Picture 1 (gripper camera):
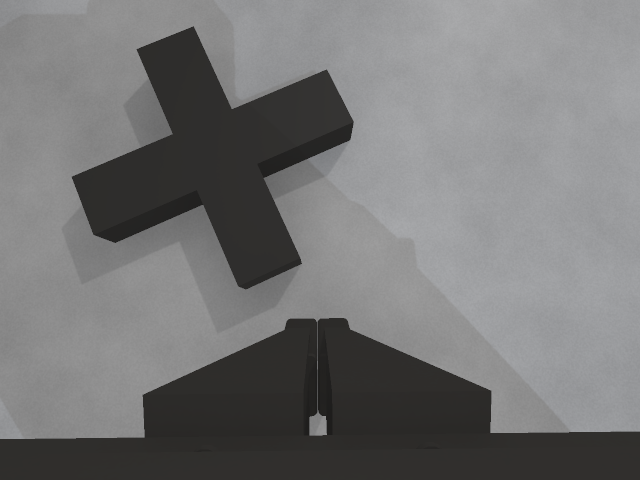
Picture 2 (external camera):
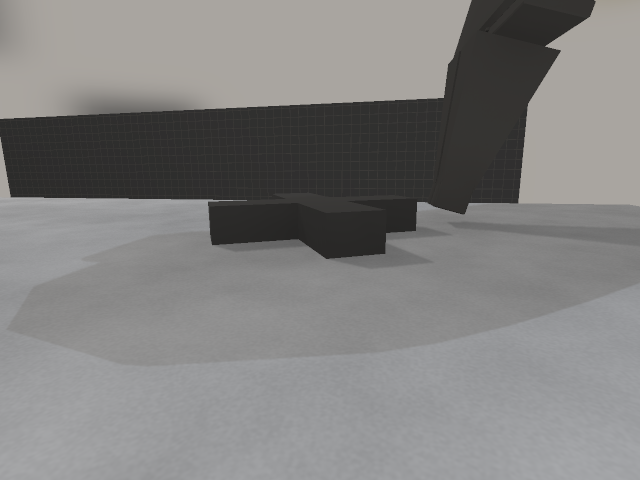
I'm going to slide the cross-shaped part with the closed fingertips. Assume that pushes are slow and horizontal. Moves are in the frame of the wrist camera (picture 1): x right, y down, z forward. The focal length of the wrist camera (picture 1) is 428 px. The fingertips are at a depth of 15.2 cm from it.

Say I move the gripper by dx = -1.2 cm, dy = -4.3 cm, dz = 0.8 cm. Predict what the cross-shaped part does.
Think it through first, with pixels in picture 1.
The push goes from (317, 342) to (284, 222).
In picture 1, it goes mostly up.
The center of mass is at (219, 157).
The push's line passes right of the center of mass.
Pushing up, right of the center of mass, turns it counterclockwise.
Answer: It slides, and turns counterclockwise by about 5° (seen from above).
